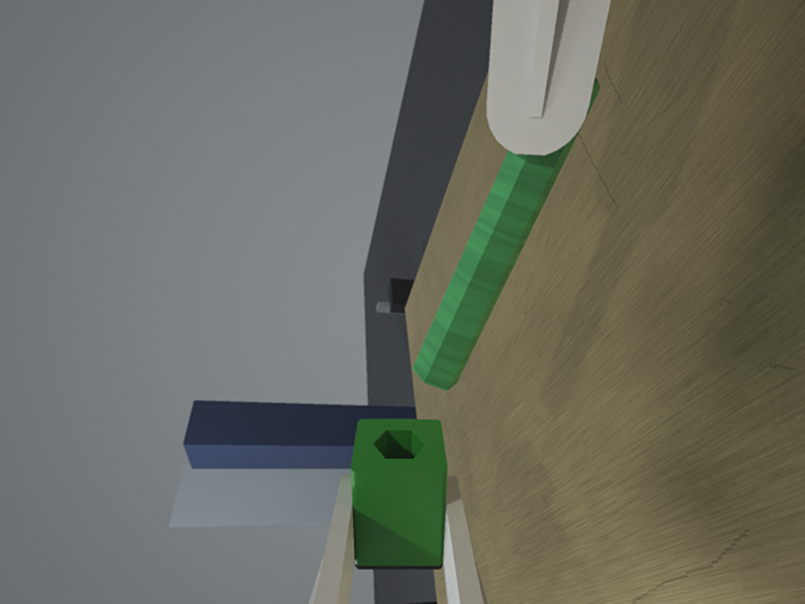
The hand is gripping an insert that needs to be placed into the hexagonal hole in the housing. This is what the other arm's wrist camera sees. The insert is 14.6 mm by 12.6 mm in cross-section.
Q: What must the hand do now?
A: Tilt the insert's tail end 21 deg left, pivoting on its tip. Shift the insert 10.5 mm left and 2.6 mm towards the camera. Then slide it straight in.
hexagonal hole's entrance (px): (399, 443)
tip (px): (434, 376)
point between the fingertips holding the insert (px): (532, 154)
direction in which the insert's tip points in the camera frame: [-0.36, 0.88, 0.33]
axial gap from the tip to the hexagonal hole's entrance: 22.9 mm
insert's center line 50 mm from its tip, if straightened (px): (440, 209)
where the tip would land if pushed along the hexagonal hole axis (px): (432, 439)
